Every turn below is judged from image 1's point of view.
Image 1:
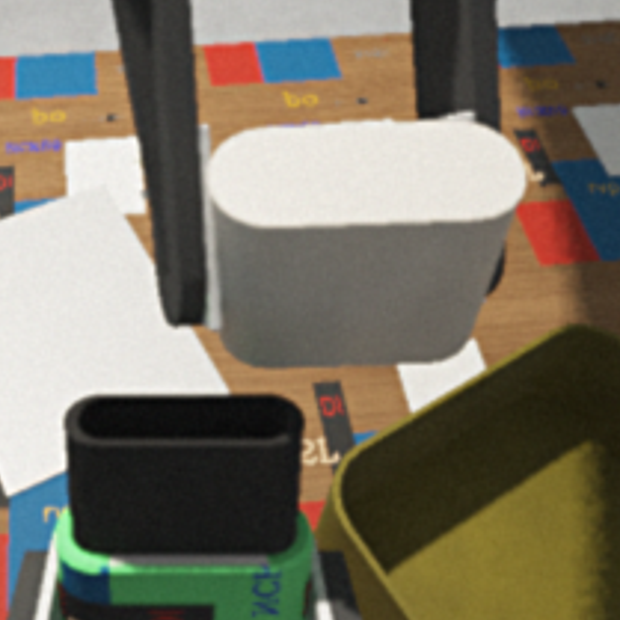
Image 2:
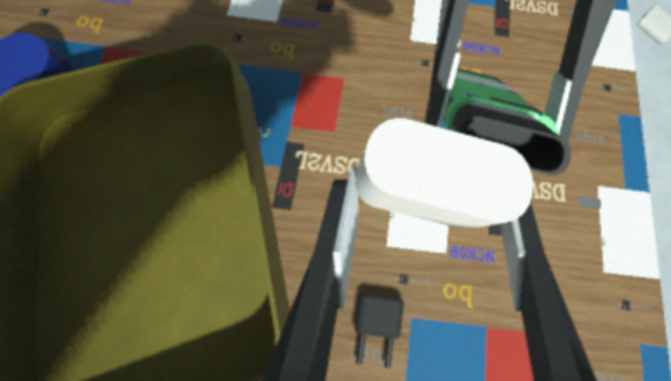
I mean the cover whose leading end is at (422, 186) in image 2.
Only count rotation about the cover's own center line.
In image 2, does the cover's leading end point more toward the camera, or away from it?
Away
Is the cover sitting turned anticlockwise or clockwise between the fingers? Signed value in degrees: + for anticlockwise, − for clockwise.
-12.0
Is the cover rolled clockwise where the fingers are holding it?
Yes
